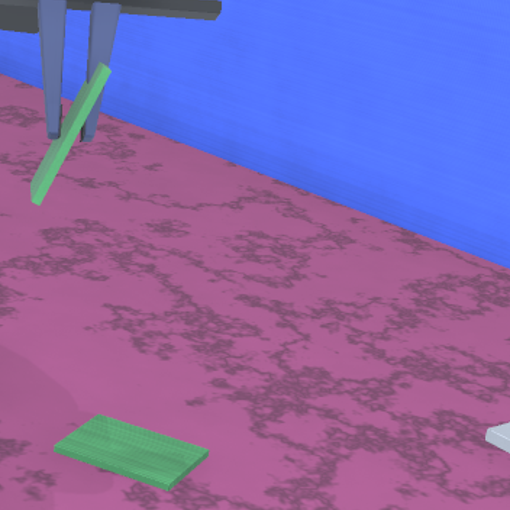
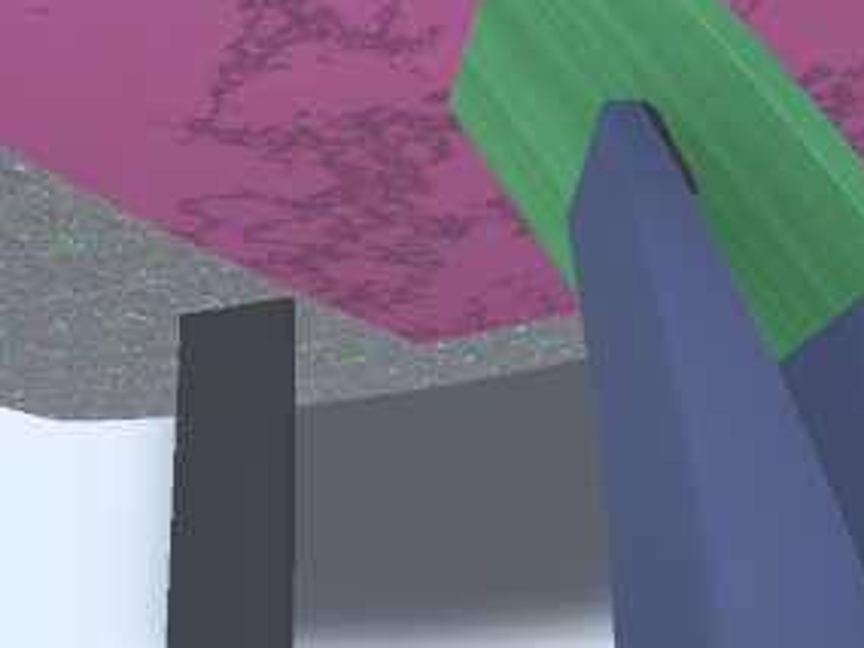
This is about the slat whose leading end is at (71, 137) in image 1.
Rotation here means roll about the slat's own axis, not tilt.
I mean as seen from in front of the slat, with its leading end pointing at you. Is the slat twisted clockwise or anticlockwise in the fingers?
Clockwise
